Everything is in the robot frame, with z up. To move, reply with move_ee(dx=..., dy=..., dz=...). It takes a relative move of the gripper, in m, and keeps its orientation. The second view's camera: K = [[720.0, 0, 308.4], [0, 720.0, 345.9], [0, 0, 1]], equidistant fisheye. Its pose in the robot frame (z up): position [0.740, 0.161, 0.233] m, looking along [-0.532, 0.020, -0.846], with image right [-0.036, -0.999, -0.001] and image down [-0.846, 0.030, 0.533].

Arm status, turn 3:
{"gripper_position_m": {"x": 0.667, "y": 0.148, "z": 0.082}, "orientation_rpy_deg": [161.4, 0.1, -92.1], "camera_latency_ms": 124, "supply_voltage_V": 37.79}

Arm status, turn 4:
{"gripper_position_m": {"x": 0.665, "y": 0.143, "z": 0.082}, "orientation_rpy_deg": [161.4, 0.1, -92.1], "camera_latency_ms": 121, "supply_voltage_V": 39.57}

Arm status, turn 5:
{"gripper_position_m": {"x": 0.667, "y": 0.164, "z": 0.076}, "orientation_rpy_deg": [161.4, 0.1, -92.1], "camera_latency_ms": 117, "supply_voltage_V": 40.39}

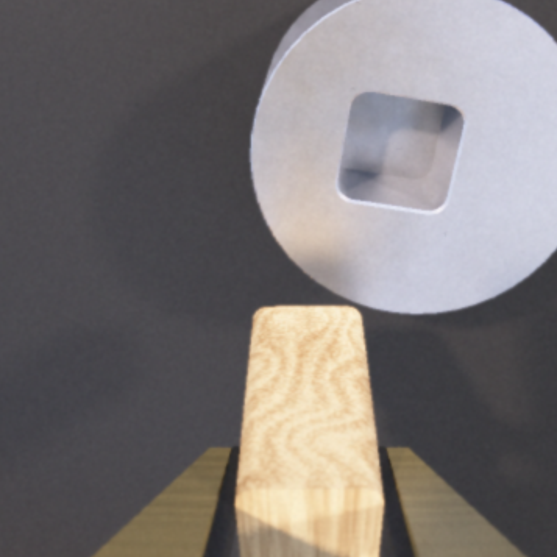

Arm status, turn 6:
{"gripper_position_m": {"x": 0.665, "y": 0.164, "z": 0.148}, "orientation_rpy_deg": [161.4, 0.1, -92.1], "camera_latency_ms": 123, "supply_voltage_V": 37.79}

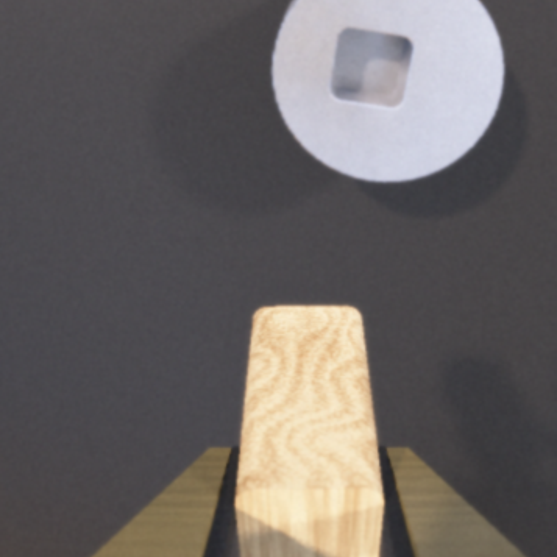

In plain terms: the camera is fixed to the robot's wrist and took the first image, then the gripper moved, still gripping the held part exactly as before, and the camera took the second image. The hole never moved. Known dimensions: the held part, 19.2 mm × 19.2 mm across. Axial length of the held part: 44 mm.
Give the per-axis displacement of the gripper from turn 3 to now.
{"x": -0.002, "y": 0.016, "z": 0.066}
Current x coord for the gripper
0.665 m
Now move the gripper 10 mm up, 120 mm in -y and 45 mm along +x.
move_ee(dx=0.045, dy=-0.120, dz=0.010)
